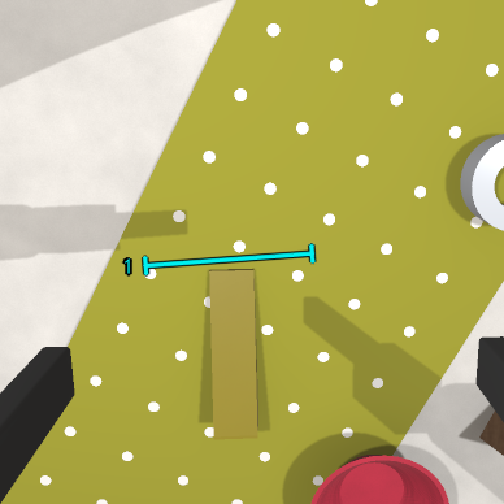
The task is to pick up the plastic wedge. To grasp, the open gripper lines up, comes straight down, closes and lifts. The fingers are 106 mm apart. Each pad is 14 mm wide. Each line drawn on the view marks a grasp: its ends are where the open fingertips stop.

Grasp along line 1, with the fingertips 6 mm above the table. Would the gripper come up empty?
Yes
